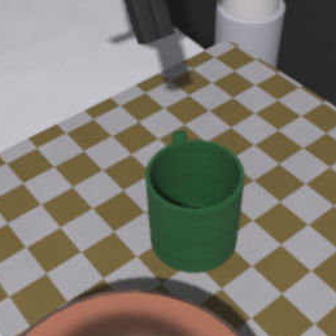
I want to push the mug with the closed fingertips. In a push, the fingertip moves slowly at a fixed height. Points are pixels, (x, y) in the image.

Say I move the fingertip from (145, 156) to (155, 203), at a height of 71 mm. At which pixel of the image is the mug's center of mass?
(192, 206)

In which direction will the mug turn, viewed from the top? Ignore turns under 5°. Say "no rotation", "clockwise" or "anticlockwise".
anticlockwise
